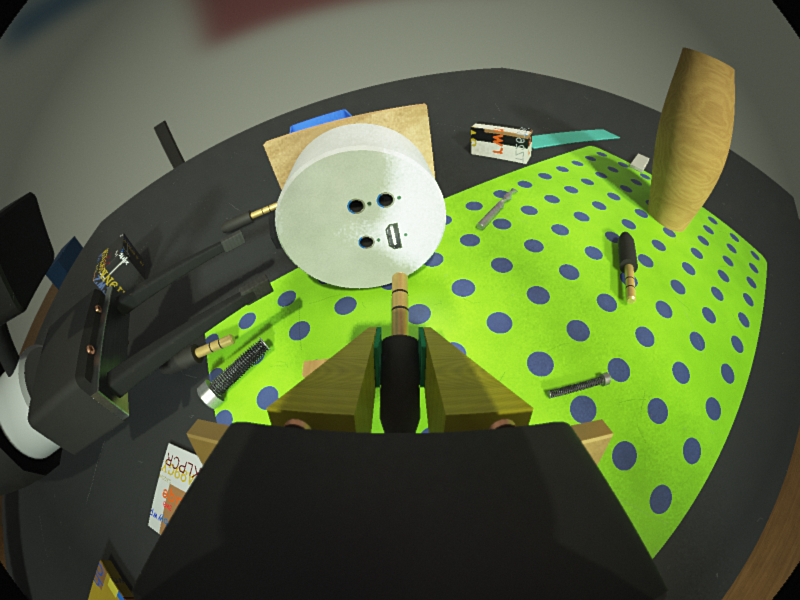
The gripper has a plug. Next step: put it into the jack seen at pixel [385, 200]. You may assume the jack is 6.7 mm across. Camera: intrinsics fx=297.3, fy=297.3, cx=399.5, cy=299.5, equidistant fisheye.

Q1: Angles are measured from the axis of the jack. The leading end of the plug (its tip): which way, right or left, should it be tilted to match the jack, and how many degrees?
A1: Left, 7°
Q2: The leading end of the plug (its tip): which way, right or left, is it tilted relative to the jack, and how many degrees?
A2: Right, 7°
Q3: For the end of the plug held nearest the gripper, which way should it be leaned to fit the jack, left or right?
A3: right
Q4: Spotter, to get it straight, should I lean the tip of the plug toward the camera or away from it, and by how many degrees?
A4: Away from the camera, 7°
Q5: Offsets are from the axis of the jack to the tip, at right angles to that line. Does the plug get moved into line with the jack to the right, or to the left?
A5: left
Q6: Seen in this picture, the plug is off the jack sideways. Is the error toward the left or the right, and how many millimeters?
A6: Toward the right, 0.9 mm
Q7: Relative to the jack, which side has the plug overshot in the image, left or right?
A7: Right
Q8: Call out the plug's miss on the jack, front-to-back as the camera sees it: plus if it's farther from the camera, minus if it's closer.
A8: +16.3 mm
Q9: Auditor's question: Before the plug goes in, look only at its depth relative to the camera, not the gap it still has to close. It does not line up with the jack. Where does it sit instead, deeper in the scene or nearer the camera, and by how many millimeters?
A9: Deeper in the scene, 16.3 mm
